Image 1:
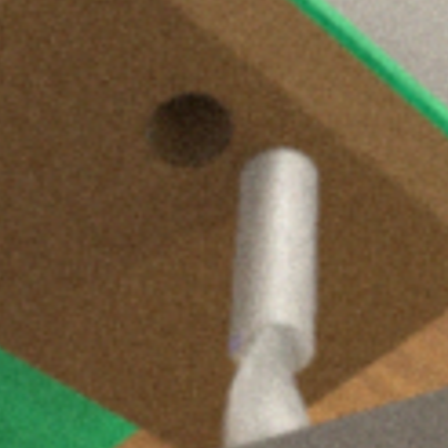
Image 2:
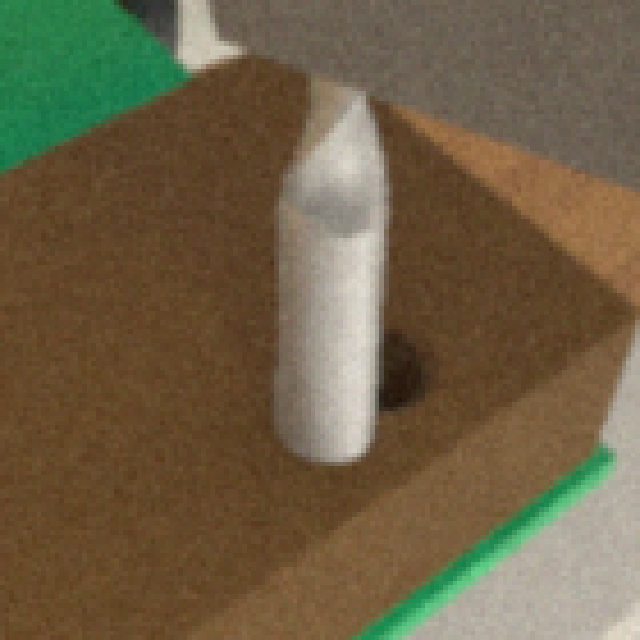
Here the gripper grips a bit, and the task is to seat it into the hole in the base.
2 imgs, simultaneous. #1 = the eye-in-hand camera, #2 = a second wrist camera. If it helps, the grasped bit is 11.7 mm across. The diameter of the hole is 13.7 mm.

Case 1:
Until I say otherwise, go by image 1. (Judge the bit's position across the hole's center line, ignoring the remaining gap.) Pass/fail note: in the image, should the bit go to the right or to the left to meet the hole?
To the left
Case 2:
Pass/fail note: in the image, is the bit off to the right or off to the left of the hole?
Off to the right
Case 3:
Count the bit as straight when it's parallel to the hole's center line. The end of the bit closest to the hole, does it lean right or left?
It leans right.
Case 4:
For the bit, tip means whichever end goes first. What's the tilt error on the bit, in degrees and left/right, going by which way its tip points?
6° right
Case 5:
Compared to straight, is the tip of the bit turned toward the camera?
Yes
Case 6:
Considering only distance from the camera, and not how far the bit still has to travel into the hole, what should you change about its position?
Move it closer to the camera
